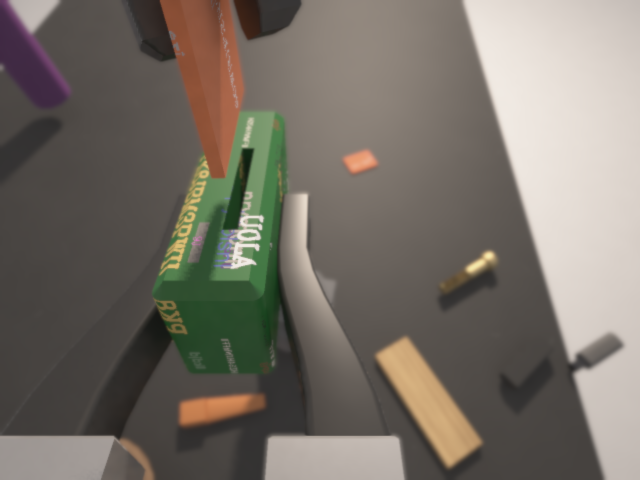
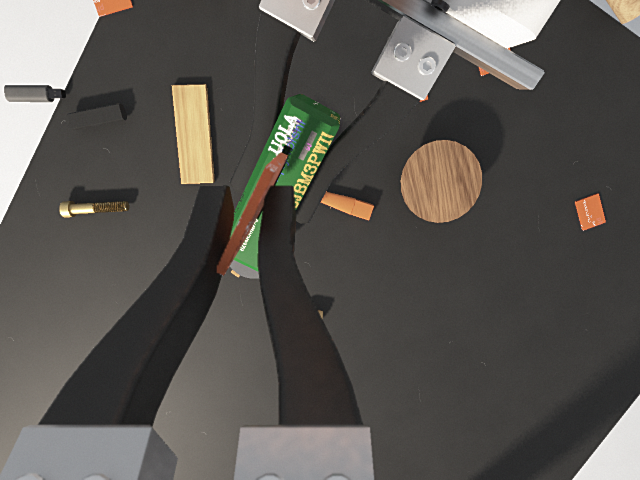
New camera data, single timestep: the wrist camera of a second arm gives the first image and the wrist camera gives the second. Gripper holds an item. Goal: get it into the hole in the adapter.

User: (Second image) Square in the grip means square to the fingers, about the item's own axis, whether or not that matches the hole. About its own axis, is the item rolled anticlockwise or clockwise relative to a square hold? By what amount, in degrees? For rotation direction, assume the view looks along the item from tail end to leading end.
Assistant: 28° clockwise
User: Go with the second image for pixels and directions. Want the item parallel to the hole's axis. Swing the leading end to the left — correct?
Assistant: No
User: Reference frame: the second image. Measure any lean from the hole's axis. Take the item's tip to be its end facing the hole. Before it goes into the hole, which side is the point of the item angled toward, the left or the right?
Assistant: It's angled toward the left.
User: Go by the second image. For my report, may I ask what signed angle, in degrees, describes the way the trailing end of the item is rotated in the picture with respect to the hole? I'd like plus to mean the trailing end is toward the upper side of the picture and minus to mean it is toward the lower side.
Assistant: +5°
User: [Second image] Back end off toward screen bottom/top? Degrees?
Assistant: Toward screen top, 5°
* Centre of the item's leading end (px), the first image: (229, 129)
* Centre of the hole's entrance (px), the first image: (240, 184)
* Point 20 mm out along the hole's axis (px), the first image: (223, 81)
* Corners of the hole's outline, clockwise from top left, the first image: (242, 147), (254, 147), (238, 229), (222, 229)
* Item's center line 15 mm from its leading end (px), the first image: (210, 41)
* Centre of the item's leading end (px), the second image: (264, 193)
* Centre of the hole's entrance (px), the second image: (271, 183)
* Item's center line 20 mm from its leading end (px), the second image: (253, 209)
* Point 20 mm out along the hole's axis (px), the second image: (257, 202)
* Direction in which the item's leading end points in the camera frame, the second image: [0.00, -0.26, 0.97]
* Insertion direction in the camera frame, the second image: [0.06, -0.34, 0.94]
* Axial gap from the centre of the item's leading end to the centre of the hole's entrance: 11.6 mm
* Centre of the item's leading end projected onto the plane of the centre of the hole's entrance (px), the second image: (272, 183)
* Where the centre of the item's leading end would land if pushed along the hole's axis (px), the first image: (239, 184)
